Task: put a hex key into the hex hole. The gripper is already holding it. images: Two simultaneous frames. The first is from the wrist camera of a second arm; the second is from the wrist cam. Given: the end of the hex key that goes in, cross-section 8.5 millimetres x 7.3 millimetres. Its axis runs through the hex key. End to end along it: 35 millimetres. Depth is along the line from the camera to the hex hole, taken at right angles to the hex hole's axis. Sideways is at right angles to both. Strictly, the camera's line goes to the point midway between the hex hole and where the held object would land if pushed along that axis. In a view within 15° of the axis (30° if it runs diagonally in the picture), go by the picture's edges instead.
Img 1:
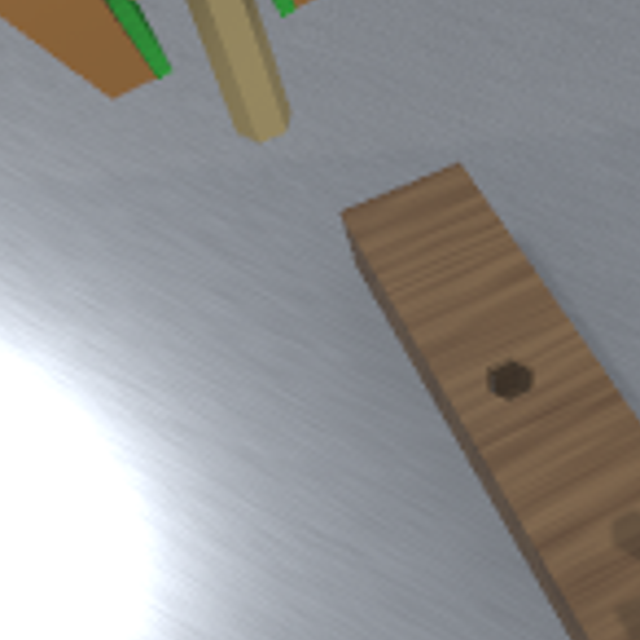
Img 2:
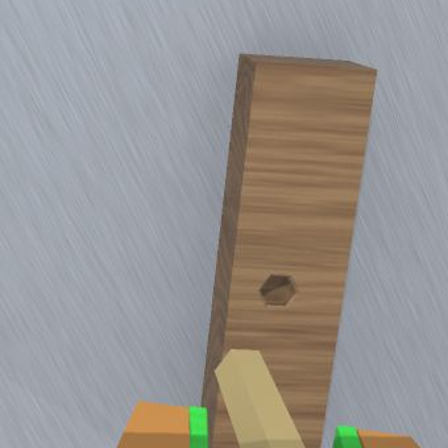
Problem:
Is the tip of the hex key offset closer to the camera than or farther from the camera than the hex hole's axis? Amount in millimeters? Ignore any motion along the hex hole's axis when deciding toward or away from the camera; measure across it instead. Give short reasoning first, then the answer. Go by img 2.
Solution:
Img 2: tip at [241, 370], hex hole at [278, 292]
Img 1: tip at [265, 124], hex hole at [510, 378]
Let g be the gap along the axis, d the offset away from img 2's camera, and s the offset to the right in img 2
s ≈ -13.0 mm
In img 2 it looks 6.9 mm out along the axis: 0.49 g + 0.87 d + 0.06 s = 6.9
In img 1 it looks 41.8 mm out along the axis: 0.57 g - 0.51 d + 0.65 s = 41.8
Solving: g = 63.9 mm, d = -27.1 mm
Final answer: 27.1 mm closer
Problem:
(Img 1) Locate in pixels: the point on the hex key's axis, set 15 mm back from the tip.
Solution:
[236, 42]
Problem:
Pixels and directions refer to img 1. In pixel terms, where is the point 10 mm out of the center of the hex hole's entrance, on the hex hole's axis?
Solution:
[506, 347]
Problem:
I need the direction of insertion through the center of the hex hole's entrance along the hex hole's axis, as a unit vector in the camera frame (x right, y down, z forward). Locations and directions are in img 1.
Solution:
[0.03, 0.57, 0.82]
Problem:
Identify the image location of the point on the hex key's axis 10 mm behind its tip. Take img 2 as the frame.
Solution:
[257, 410]
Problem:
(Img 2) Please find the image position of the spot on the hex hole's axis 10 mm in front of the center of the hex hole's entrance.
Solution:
[290, 311]
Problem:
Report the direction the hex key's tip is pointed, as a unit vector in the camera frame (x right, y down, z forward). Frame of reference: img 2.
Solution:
[-0.04, -0.21, 0.98]
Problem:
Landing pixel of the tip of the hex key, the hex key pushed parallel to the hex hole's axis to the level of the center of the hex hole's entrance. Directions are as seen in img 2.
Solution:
[181, 224]
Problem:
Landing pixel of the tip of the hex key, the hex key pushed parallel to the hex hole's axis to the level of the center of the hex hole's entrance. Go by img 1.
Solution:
[352, 374]
